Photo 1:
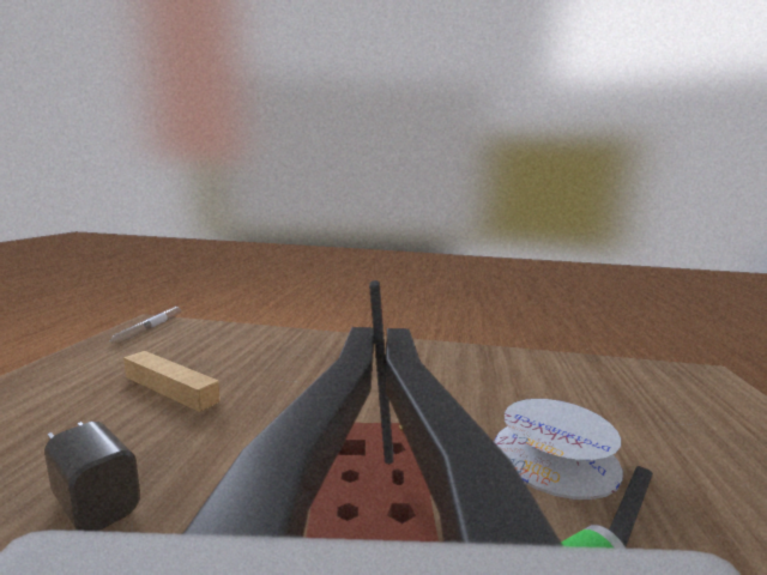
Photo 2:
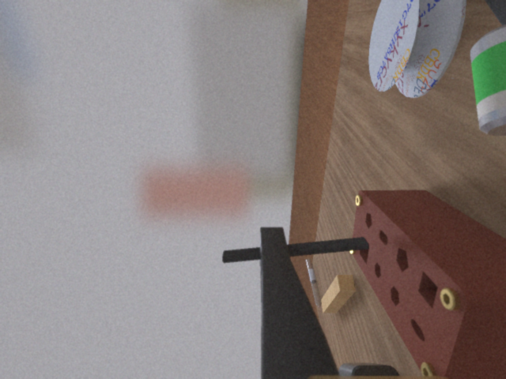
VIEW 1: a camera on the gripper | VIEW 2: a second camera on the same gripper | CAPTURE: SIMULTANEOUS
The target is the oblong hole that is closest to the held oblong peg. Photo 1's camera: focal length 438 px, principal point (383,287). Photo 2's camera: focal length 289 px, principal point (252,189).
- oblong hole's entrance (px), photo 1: (398,476)
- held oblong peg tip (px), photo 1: (389,458)
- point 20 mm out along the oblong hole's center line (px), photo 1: (400,431)
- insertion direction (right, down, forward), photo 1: [-0.03, 0.97, 0.25]
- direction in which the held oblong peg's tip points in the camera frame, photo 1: [0.08, 0.97, 0.25]
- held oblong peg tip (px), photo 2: (366,242)
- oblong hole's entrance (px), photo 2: (383,237)
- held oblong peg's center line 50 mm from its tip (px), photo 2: (266,252)
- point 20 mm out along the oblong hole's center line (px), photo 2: (342,237)
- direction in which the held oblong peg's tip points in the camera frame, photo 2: [0.99, -0.11, -0.04]
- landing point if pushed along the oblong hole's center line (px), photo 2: (380,242)
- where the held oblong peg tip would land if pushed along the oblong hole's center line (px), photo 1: (388,474)
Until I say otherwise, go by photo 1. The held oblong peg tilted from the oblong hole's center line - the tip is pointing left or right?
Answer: right
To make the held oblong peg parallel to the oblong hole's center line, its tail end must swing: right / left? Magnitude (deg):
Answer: right, 6°
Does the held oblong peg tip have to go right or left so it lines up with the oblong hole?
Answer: right
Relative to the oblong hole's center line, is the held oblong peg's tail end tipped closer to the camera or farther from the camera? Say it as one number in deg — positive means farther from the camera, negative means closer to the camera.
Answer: -1
